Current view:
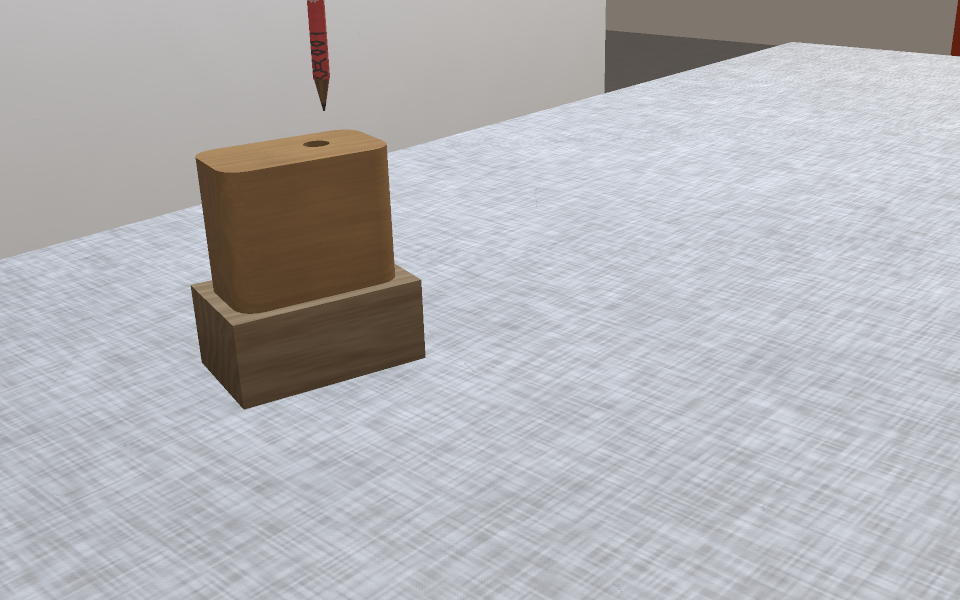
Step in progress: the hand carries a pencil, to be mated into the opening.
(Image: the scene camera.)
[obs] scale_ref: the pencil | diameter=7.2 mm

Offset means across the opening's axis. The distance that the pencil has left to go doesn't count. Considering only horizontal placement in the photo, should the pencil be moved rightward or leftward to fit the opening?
It should be moved leftward.

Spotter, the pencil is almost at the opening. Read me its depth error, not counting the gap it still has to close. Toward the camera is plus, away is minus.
-3.4 mm

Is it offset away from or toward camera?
Away
